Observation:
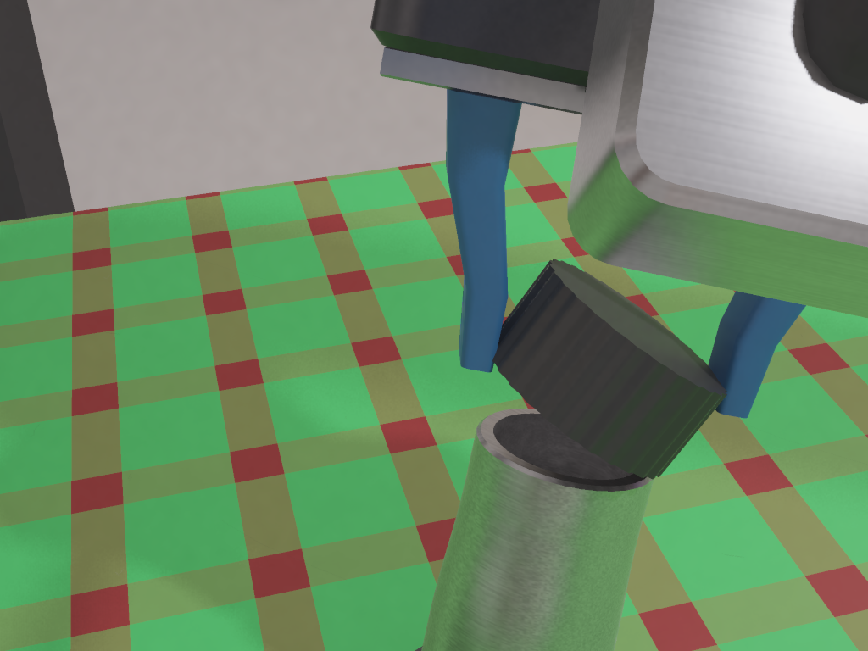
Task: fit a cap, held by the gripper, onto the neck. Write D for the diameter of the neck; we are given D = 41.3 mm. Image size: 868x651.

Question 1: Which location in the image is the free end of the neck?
(566, 444)
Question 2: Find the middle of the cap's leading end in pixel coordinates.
(574, 406)
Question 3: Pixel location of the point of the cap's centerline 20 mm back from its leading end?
(630, 335)
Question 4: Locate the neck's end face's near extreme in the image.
(558, 479)
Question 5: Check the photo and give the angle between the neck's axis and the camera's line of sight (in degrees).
68°
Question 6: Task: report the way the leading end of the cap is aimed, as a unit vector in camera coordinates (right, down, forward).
[-0.57, 0.78, 0.25]
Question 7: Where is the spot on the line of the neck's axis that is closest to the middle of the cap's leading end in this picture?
(577, 401)
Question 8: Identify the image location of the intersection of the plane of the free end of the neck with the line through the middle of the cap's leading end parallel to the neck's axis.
(563, 450)
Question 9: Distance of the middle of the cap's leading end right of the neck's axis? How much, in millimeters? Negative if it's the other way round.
-0.3
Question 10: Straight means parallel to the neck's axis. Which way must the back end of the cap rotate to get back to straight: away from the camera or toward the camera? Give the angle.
Toward the camera, 5°
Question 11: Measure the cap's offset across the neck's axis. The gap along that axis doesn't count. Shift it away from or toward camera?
Away
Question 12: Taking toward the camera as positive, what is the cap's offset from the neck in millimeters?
4.0 mm
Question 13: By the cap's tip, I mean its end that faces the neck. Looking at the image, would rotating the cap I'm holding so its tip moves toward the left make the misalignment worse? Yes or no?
Yes
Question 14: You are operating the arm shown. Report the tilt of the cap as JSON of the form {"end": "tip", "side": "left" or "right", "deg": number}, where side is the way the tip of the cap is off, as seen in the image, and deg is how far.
{"end": "tip", "side": "left", "deg": 23}
